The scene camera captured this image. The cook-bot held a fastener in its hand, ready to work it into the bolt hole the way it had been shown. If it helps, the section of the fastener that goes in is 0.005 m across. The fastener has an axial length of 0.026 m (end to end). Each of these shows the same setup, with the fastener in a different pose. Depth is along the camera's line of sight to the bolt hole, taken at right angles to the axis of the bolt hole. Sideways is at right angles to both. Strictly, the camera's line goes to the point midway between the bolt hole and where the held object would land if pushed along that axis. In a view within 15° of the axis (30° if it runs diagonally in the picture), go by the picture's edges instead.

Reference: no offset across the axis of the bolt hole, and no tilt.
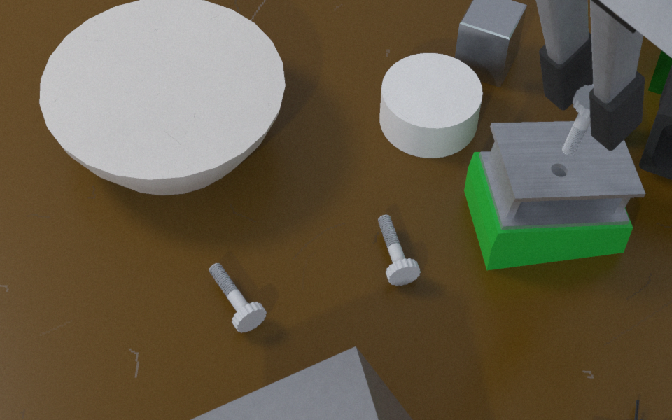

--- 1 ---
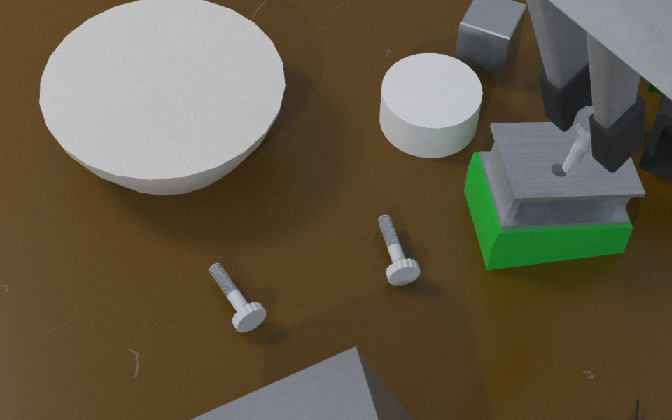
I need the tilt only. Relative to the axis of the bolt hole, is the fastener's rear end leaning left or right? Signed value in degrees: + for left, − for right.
-1
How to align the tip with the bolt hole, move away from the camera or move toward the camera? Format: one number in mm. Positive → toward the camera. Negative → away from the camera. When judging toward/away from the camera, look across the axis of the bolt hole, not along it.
-7
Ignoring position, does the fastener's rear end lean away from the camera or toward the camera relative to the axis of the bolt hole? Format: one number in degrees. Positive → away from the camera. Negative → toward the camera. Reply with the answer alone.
-3
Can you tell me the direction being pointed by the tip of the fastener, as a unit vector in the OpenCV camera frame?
[-0.15, 0.55, 0.82]
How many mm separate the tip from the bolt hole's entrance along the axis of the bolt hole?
10 mm

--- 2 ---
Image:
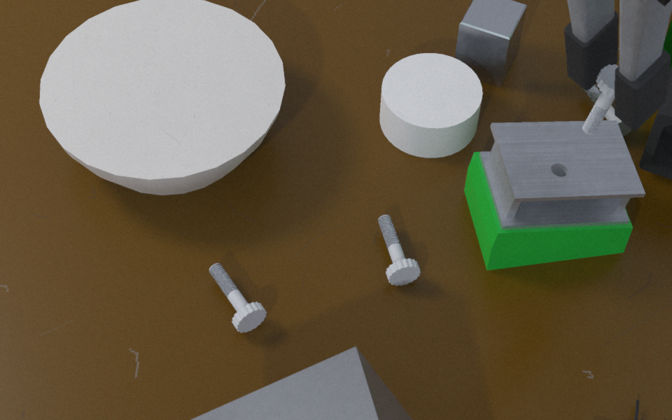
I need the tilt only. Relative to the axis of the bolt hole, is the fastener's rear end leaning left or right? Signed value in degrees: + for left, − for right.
-2
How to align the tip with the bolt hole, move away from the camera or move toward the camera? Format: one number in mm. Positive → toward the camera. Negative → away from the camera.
7
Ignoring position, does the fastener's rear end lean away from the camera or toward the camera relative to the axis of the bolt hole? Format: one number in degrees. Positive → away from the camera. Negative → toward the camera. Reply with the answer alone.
-1
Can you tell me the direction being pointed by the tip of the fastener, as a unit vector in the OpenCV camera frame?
[-0.18, 0.57, 0.80]
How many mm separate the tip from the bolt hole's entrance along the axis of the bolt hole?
17 mm

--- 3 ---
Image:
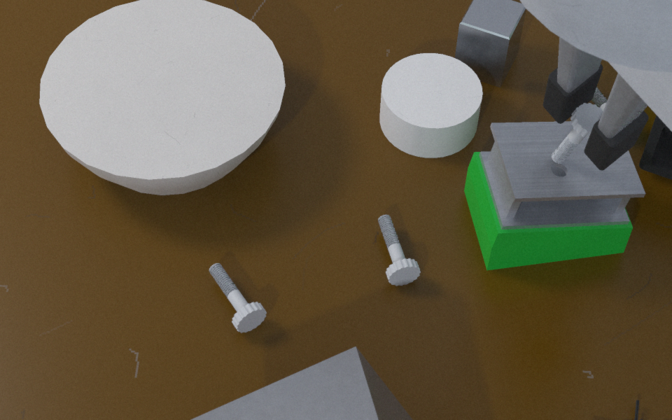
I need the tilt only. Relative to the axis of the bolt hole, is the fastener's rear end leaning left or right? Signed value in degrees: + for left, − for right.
-10
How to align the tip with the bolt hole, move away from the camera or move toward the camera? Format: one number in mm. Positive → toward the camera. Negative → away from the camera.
3
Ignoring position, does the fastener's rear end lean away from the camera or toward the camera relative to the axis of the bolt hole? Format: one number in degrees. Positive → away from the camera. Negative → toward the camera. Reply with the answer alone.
-5
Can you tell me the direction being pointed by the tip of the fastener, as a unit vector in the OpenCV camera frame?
[-0.27, 0.46, 0.85]
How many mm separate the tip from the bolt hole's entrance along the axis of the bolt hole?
2 mm

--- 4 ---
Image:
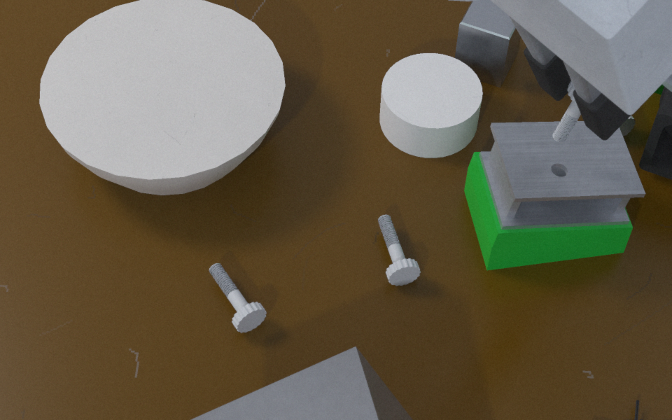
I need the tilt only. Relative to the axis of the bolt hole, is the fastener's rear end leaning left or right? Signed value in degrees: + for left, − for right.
-4
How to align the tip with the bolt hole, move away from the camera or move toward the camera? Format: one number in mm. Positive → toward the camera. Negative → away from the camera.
3
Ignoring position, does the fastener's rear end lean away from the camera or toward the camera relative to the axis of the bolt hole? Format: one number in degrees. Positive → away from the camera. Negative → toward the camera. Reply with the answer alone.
0
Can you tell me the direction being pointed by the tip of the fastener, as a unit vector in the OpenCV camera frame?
[-0.22, 0.57, 0.80]
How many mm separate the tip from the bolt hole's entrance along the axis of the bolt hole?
11 mm

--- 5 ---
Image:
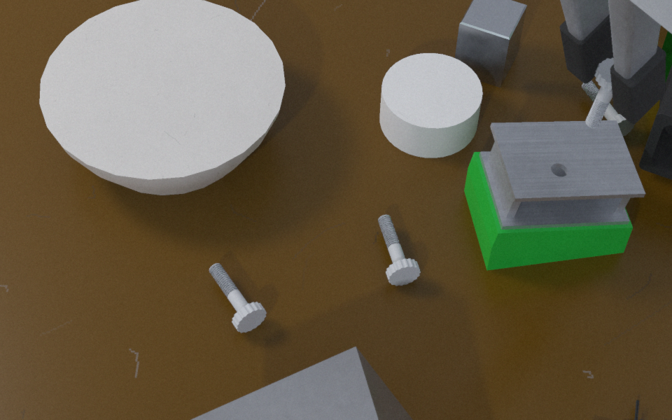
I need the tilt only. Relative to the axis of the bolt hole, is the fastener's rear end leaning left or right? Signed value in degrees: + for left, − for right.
1
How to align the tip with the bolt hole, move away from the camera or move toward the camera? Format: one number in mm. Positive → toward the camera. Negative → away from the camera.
10
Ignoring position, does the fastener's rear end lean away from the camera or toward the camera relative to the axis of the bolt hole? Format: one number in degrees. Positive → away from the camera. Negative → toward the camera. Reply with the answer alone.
-3
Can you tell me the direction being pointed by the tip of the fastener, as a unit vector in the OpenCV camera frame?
[-0.12, 0.57, 0.81]
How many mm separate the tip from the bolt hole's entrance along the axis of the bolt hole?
17 mm

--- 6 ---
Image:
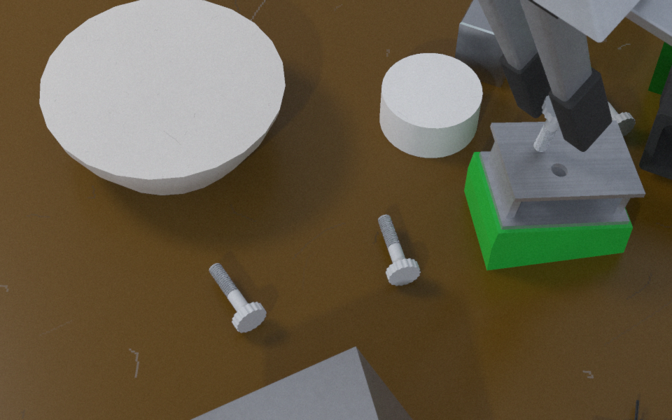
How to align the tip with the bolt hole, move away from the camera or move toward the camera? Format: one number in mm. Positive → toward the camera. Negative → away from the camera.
5
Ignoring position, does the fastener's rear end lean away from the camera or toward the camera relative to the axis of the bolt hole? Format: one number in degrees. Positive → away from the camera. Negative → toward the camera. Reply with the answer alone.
-9
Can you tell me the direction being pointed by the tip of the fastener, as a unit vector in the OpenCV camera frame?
[-0.13, 0.47, 0.87]
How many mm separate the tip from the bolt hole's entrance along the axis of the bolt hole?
2 mm

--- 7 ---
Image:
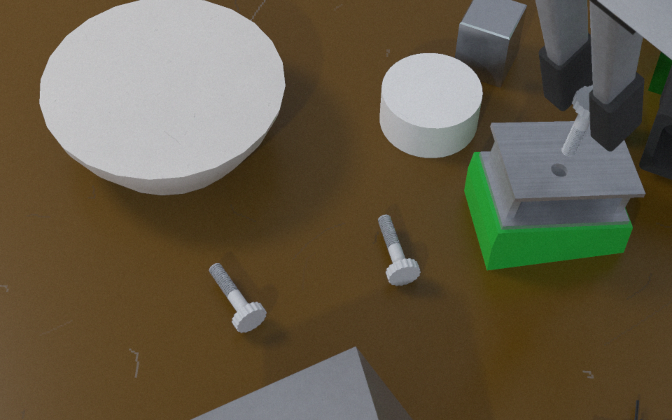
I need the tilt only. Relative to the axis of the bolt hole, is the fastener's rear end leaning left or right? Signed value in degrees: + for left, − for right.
0
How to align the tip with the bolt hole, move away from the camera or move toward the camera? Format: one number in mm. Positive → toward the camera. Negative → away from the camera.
0
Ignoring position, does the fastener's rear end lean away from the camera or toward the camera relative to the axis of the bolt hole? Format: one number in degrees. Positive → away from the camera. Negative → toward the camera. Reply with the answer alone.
0
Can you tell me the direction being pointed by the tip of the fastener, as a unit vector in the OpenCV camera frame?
[-0.15, 0.60, 0.78]
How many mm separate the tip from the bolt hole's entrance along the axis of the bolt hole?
11 mm
